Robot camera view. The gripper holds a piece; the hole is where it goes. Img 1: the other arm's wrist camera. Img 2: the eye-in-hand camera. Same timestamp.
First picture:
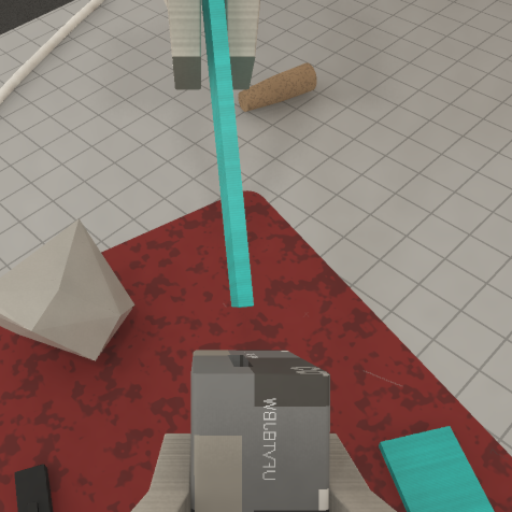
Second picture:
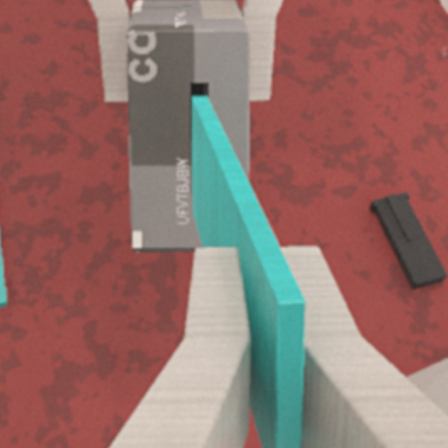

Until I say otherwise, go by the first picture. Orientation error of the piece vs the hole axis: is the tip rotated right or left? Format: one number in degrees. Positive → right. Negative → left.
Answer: 6
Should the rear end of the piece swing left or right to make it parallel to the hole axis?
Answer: Right
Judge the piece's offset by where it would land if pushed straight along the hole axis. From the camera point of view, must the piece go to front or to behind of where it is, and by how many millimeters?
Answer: To behind, 1.1 mm
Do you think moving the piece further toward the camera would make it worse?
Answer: Yes
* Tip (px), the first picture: (241, 306)
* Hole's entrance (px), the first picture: (239, 360)
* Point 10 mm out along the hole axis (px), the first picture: (239, 319)
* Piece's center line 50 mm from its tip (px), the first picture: (221, 99)
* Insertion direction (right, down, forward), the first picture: [0.00, 1.00, 0.04]
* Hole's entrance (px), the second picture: (199, 139)
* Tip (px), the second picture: (199, 155)
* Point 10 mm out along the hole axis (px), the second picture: (201, 154)
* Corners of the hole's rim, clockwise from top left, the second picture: (190, 82), (208, 82), (209, 194), (191, 194)
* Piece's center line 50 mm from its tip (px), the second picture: (240, 265)
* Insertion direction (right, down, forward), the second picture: [0.00, -0.25, 0.97]
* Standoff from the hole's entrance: 13.2 mm
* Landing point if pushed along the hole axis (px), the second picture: (197, 134)
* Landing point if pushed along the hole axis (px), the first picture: (241, 360)
